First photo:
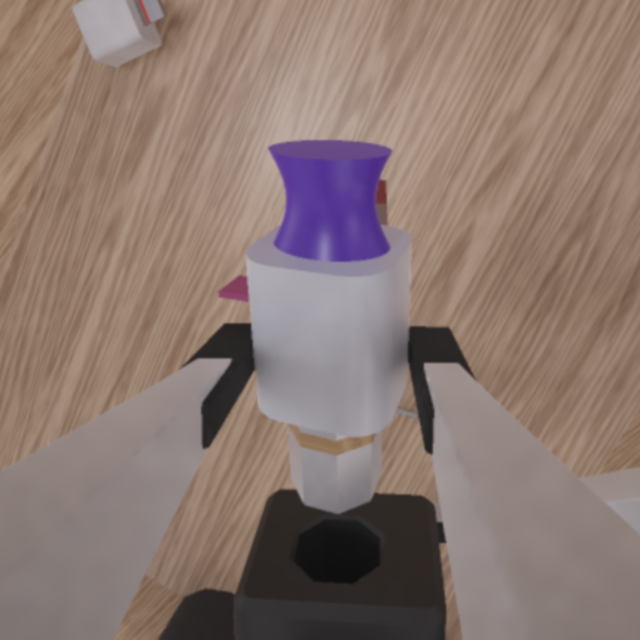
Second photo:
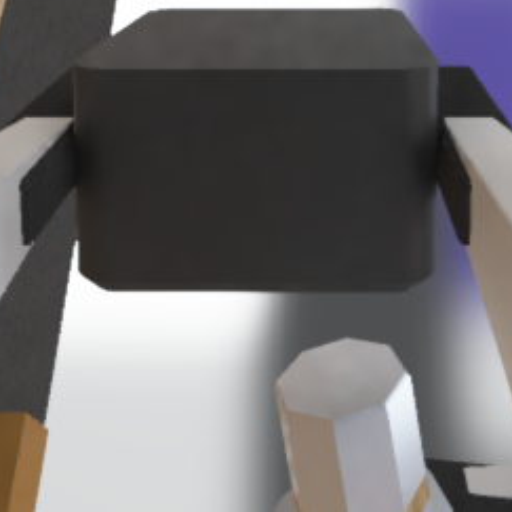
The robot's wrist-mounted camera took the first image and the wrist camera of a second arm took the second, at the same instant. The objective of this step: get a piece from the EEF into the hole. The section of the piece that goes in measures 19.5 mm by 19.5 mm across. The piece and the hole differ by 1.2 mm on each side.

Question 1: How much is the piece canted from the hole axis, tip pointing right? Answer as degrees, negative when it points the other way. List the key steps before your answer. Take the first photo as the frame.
Tip at [336, 479]
50 mm back along its center line: [332, 285]
If it were straight, that would be at [336, 271]
The difference has a component of 3.8 px left
At about 4.81 px/mm, that's 3.8 / 4.81 = 0.8 mm
Its back end leans asin(0.8 / 50) = 1° that way, so its tip points right
Answer: 1

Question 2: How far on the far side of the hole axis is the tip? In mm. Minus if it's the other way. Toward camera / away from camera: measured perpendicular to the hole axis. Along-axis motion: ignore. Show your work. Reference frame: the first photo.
The first photo: tip at [336, 479], hole at [338, 545]
The second photo: tip at [340, 375], hole at [282, 212]
Let g be the gap along the axis, d the offset away from the first photo's camera, and s the offset to the right in the first photo
s ≈ -0.4 mm
In the first photo it looks 13.6 mm out along the axis: 0.76 g + 0.65 d = 13.6
In the second photo it looks 8.7 mm across the axis (right is positive): -0.99 d - 0.14 s = 8.7
Solving: g = 25.4 mm, d = -8.7 mm
Answer: -8.7

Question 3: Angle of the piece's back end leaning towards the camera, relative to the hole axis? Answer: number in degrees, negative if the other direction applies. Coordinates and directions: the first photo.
9
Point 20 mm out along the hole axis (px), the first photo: [338, 476]
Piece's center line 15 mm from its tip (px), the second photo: [356, 468]
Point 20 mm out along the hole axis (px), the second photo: [282, 339]
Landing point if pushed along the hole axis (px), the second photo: [340, 213]
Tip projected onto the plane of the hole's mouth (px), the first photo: [336, 572]

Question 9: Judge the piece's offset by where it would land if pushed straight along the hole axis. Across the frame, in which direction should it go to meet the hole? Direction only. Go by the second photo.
left

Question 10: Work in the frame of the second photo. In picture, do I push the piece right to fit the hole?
No
